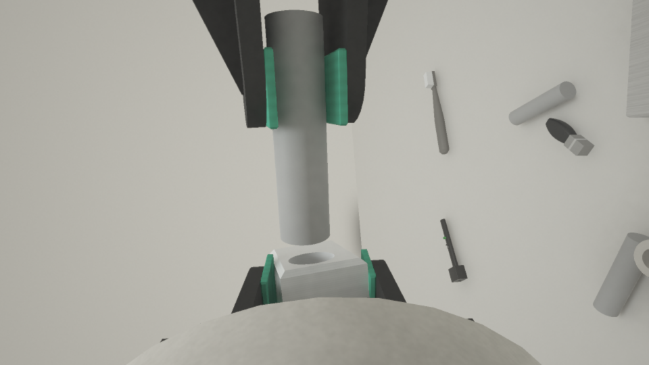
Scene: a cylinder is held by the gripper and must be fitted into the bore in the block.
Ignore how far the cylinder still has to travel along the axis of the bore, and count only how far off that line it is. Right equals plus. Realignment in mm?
1.1 mm
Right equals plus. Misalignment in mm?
-1.1 mm
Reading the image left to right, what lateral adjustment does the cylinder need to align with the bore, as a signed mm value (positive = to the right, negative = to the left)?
+1.1 mm
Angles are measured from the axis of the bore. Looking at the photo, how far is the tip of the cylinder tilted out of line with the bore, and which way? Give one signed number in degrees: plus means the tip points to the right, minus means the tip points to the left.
-3°
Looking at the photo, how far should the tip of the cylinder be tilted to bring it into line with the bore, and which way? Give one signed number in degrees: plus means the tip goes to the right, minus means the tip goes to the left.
3°
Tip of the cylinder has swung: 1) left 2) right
1
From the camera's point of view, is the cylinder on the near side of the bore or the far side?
The near side.
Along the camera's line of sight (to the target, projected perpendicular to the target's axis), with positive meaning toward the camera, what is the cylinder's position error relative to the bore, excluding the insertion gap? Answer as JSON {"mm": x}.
{"mm": 9.4}
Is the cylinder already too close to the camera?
Yes
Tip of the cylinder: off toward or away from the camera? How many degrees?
Away, 13°
